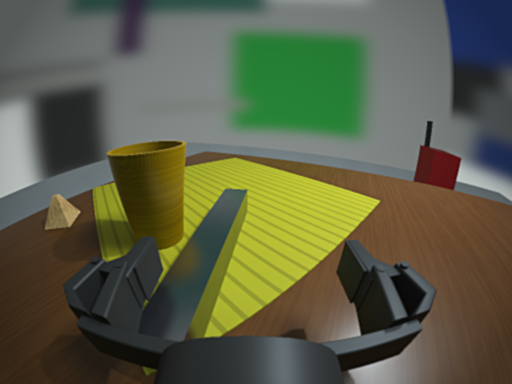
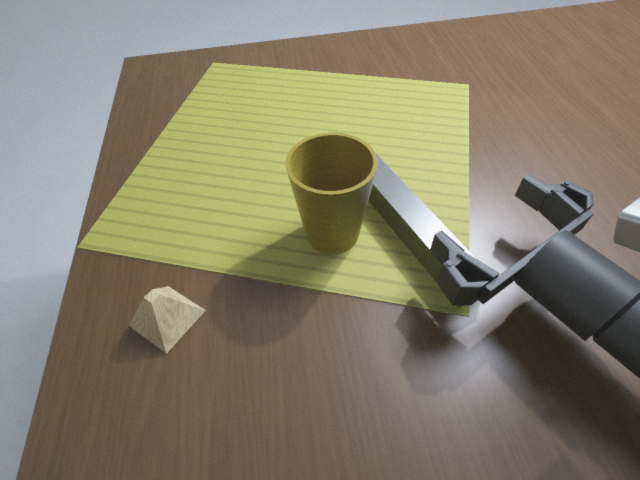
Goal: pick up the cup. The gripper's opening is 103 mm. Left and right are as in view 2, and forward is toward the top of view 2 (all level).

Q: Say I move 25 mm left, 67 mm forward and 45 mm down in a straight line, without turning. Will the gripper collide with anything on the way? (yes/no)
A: yes
